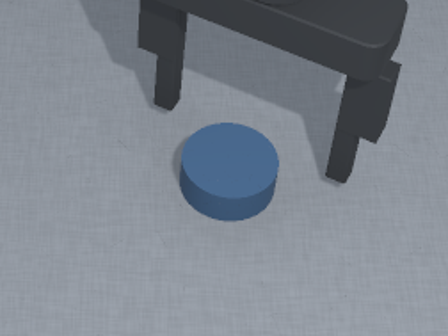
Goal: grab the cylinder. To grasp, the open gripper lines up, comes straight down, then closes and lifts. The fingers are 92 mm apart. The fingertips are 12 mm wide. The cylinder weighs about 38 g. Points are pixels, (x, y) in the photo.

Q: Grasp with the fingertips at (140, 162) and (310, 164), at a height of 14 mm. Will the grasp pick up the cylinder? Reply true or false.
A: true
